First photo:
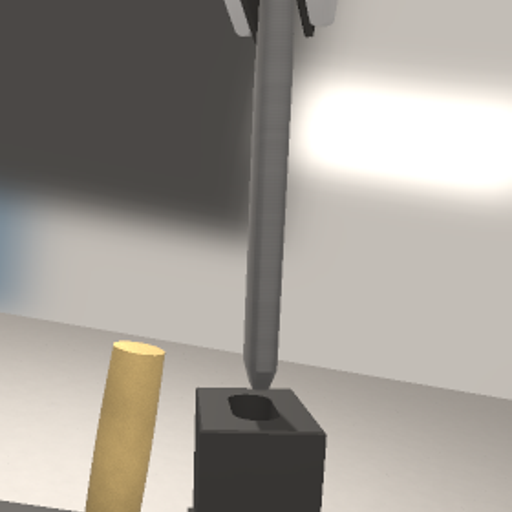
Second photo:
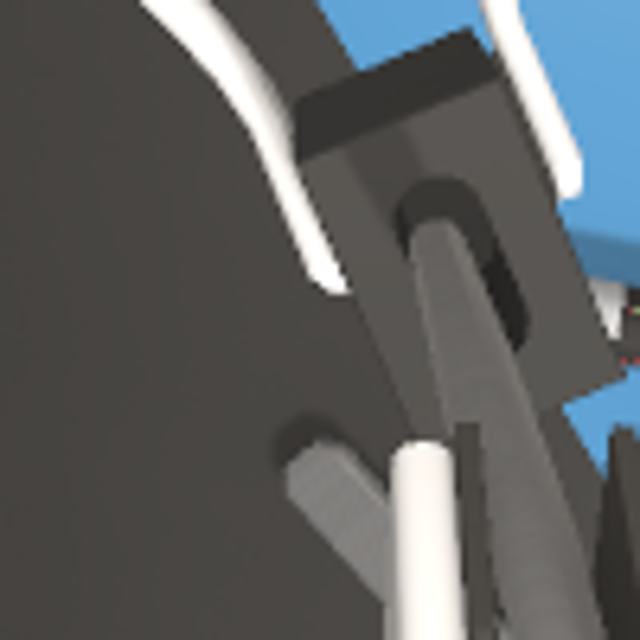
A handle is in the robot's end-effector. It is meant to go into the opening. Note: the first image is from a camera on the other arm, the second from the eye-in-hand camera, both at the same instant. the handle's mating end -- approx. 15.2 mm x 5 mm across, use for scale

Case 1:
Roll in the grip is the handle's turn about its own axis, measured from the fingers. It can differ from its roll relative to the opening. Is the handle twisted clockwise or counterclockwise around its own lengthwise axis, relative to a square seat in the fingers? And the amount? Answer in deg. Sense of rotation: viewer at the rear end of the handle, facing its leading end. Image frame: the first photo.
Counterclockwise, 24°

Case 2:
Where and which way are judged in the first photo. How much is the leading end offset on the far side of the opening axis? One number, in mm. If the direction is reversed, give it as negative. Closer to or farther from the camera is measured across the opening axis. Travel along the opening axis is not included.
0.4

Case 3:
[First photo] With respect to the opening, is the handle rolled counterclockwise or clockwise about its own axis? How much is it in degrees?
0°

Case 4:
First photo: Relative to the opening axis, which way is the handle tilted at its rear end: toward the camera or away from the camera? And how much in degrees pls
0°
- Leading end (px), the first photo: (258, 384)
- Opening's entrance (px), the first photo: (252, 406)
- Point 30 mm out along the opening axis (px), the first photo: (260, 241)
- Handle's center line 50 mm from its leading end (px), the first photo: (271, 93)
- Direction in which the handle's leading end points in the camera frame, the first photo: [-0.02, 0.98, 0.22]
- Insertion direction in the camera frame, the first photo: [-0.02, 0.98, 0.22]
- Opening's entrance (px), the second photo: (461, 271)
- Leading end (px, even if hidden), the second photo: (456, 289)
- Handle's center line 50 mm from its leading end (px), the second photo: (510, 473)
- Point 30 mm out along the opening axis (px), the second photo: (489, 363)
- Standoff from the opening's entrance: 4.1 mm
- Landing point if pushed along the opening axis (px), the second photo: (453, 278)
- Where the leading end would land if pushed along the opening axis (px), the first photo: (257, 406)
